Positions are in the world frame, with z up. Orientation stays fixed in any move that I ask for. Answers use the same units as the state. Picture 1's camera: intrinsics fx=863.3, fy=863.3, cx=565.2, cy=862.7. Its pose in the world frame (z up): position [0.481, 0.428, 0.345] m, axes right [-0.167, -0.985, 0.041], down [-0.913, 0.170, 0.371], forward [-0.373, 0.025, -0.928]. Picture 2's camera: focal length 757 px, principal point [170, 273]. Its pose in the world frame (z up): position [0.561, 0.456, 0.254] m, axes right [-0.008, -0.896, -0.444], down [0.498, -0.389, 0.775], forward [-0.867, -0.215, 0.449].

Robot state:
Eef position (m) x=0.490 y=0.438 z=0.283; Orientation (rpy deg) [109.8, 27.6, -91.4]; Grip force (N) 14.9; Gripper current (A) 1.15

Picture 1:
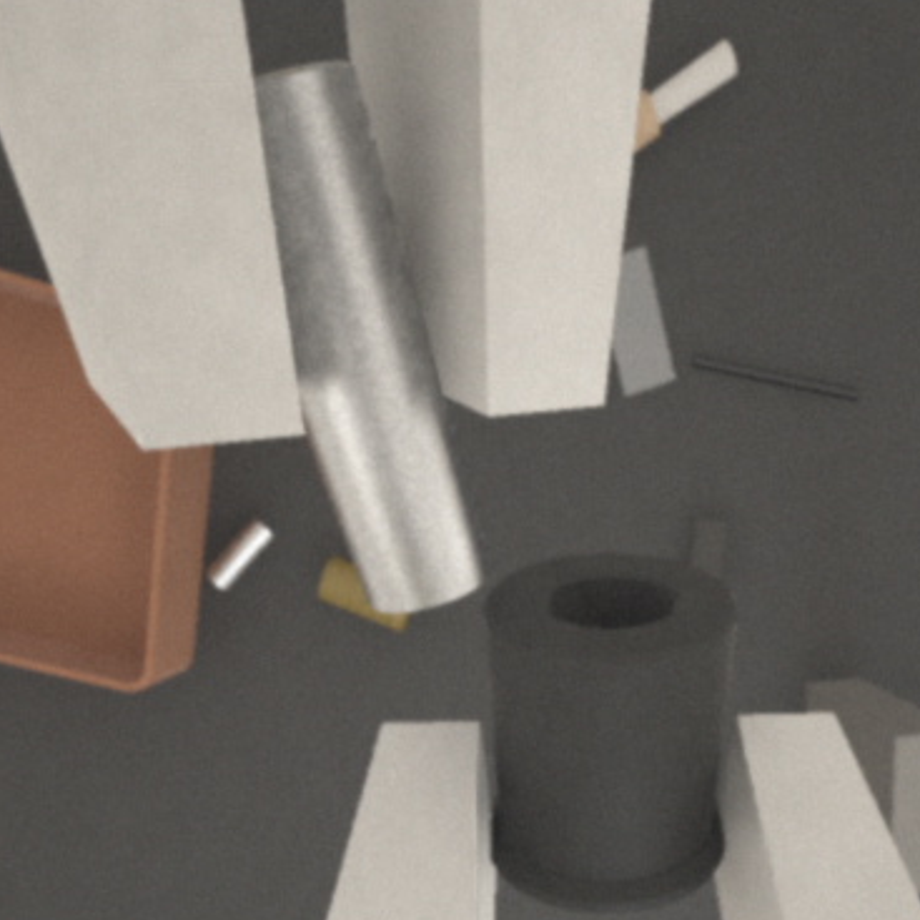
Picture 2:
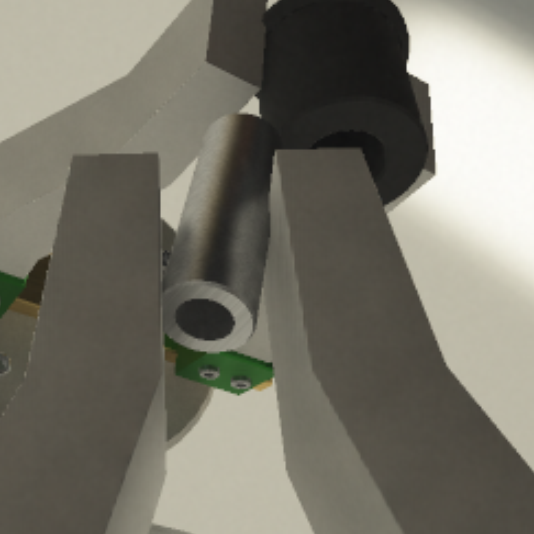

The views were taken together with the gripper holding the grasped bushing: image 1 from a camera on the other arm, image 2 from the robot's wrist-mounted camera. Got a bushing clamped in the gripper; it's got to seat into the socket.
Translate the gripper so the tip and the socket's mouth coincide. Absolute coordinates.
x=0.486 y=0.425 z=0.280
